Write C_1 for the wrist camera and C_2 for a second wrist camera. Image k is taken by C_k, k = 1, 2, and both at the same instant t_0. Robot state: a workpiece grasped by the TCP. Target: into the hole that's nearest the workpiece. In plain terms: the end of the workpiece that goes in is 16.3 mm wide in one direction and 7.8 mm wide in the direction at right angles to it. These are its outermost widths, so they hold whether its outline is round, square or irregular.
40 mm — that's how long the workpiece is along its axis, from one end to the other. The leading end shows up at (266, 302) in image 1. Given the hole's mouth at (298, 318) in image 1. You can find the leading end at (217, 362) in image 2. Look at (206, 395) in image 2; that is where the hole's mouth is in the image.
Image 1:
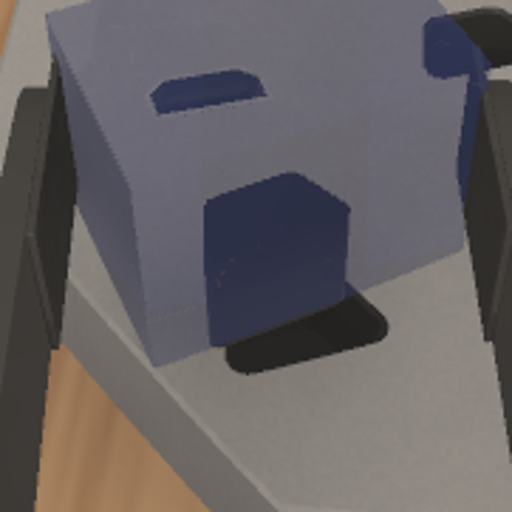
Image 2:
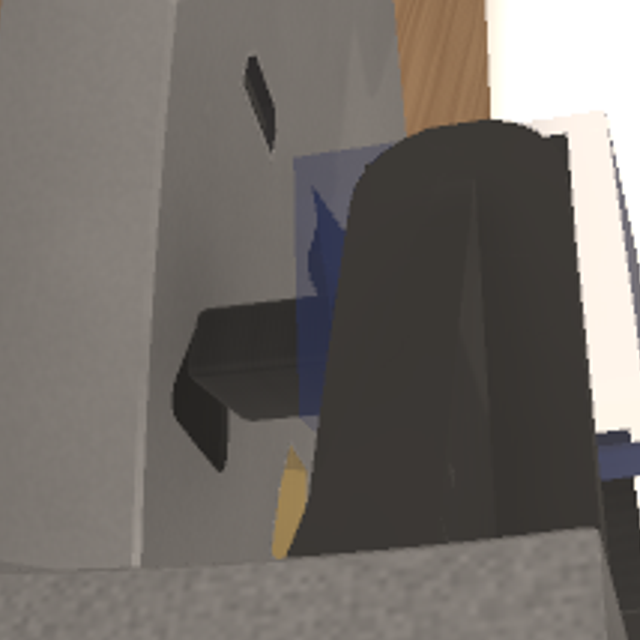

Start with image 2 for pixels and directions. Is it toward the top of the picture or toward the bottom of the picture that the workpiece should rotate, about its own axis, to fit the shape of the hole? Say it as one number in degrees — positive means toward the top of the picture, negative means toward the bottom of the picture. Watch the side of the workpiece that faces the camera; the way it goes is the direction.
5
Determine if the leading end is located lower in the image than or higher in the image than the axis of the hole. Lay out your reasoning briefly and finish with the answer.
Leading end at (217, 362), hole at (206, 395)
Gap along the axis ≈ 1.7 mm
Pushed straight in, it lands at (201, 361)
Its miss has a component of 33.2 px toward the top of the picture
Scale that way ≈ 10.25 px/mm
Offset = 33.2 / 10.25 = 3.2 mm
So: Higher
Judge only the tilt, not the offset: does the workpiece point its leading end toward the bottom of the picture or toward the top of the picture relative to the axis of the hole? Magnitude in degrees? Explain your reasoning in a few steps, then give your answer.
Leading end at (217, 362)
30 mm back along its center line: (528, 324)
If it were straight, that would be at (532, 379)
The difference has a component of 53.8 px toward the top of the picture
At about 10.79 px/mm, that's 53.8 / 10.79 = 5.0 mm
Its tail end leans asin(5.0 / 30) = 10° that way, so its leading end points toward the bottom of the picture
So: Down, 10°
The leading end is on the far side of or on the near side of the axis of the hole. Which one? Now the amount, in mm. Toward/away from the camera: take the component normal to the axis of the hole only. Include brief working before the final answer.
Image 2: leading end at (217, 362), hole at (206, 395)
Image 1: leading end at (266, 302), hole at (298, 318)
Let g be the gap along the axis, d the offset away from image 2's camera, and s the offset downward in image 2
s ≈ -3.2 mm
In image 2 it looks 0.9 mm out along the axis: 0.95 g + 0.3 d = 0.9
In image 1 it looks 0.6 mm out along the axis: 0.51 g + 0.72 d - 0.47 s = 0.6
Solving: g = 1.7 mm, d = -2.5 mm
So: Near side, 2.5 mm
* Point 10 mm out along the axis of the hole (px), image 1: (313, 273)
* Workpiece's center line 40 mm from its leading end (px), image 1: (263, 43)
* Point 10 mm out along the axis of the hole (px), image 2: (306, 402)
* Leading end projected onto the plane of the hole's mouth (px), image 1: (264, 309)
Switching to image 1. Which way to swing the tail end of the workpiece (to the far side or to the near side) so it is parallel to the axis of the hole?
Near side
